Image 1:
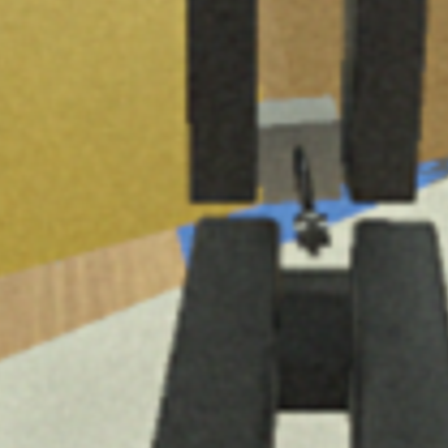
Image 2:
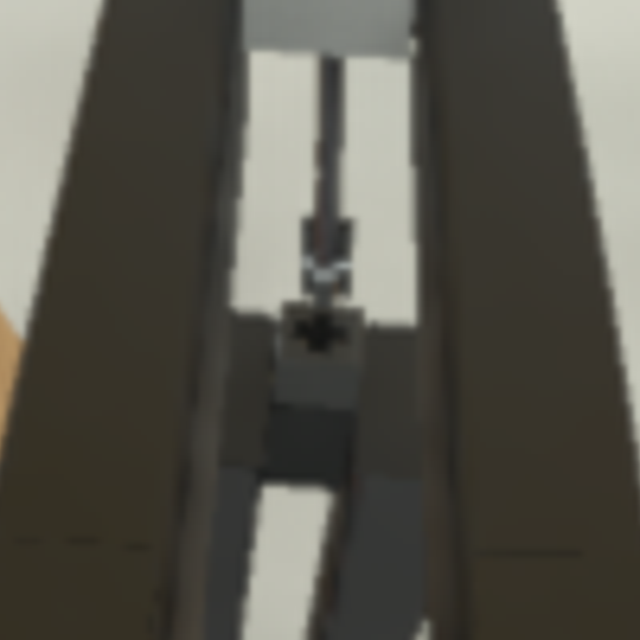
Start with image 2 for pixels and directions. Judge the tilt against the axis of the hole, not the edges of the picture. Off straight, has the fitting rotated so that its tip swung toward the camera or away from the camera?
Toward the camera

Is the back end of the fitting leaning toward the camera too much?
No

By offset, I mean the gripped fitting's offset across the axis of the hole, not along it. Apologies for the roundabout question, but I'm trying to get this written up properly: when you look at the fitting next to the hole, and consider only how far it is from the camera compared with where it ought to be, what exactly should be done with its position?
Move it farther from the camera

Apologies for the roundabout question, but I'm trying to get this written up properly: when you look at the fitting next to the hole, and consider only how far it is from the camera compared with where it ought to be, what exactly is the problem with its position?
It's too close to the camera

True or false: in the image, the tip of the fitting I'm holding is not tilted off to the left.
True
